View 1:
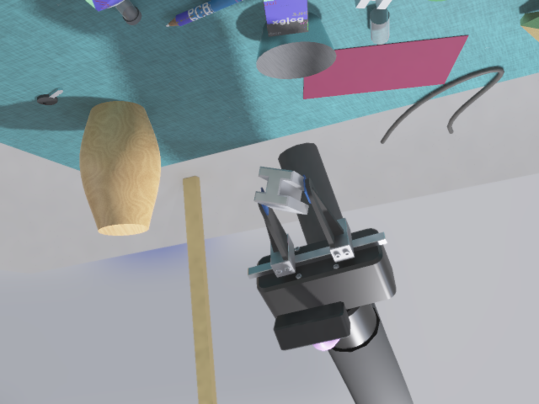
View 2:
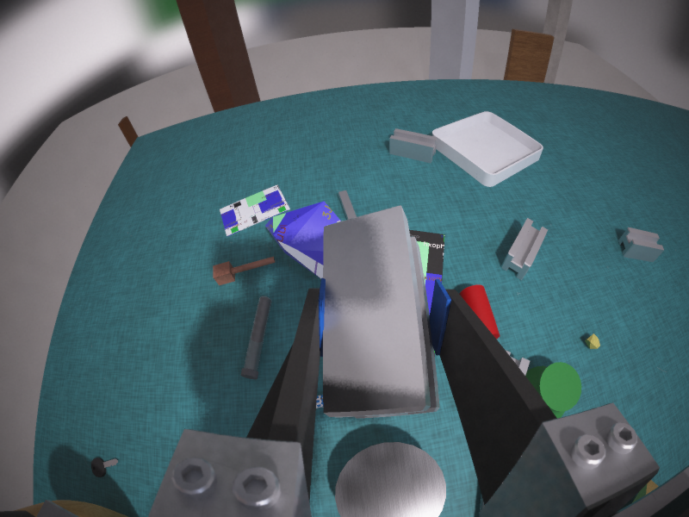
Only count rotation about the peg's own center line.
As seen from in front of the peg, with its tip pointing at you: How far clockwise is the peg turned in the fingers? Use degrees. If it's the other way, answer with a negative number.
+24.5
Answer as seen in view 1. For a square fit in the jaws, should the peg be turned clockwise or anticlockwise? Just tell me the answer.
anticlockwise
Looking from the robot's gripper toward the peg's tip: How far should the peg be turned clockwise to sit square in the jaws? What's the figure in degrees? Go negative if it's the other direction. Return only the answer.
+24.5
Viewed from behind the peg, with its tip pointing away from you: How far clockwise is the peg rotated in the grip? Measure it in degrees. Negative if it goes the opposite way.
-24.5
